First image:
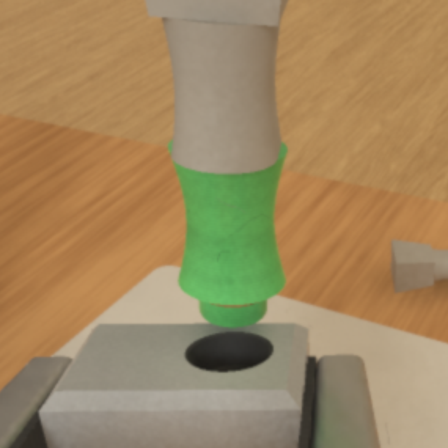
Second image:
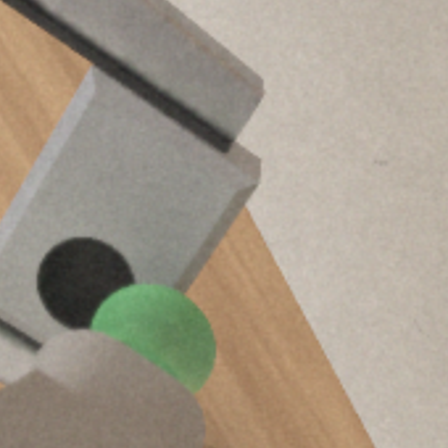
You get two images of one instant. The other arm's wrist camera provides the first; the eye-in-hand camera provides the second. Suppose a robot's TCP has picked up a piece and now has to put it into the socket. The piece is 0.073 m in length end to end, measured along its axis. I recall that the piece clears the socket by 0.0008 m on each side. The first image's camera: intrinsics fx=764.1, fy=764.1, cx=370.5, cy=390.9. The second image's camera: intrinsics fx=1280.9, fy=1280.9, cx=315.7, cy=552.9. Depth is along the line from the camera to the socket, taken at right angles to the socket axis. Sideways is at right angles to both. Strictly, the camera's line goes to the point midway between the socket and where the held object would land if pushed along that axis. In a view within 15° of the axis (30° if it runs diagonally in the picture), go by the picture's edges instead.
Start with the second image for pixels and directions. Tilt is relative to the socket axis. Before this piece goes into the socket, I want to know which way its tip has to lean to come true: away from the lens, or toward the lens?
Away from the lens

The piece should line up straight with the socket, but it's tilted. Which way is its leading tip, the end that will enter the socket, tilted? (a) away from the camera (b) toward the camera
b

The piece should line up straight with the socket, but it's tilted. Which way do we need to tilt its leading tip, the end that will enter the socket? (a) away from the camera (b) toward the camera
a

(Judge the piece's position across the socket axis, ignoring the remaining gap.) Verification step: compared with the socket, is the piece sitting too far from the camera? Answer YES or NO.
YES

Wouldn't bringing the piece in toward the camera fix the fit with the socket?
Yes

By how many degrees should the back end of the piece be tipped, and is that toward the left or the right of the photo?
5°, toward the right.

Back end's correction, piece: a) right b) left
a

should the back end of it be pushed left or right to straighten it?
right

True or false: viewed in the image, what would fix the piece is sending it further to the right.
False

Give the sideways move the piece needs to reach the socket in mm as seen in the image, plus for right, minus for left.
-12.4 mm
